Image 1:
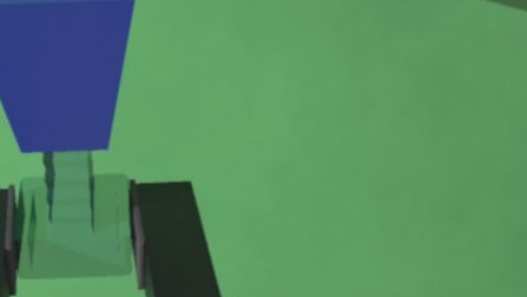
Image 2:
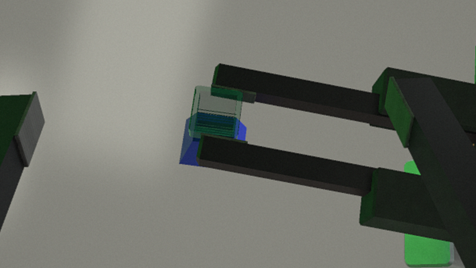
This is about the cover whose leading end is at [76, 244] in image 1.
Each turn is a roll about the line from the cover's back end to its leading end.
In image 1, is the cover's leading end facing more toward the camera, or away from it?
away
